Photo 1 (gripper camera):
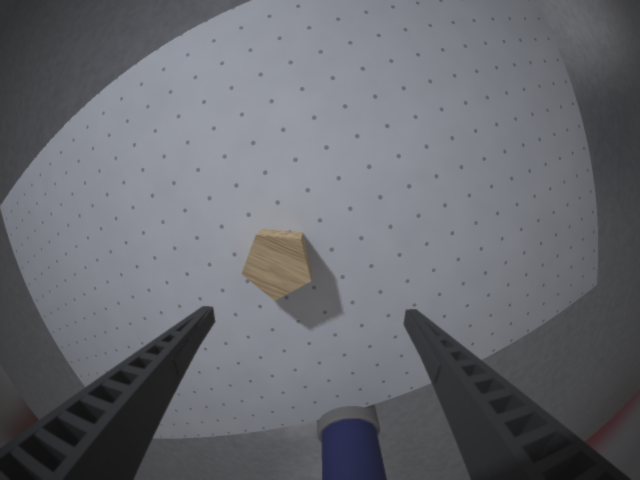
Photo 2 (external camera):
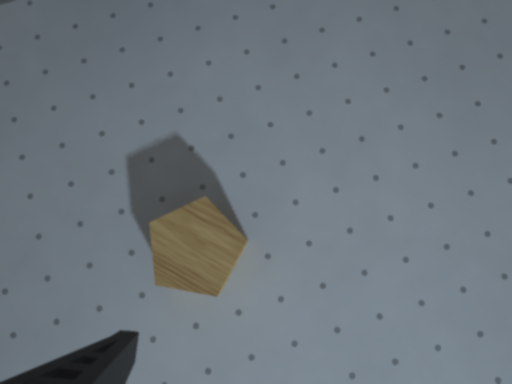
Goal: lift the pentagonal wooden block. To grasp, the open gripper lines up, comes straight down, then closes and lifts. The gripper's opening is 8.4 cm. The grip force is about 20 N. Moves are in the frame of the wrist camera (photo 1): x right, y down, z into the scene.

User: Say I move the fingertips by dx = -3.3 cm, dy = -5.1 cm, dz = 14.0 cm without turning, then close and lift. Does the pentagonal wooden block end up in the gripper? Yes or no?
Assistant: No
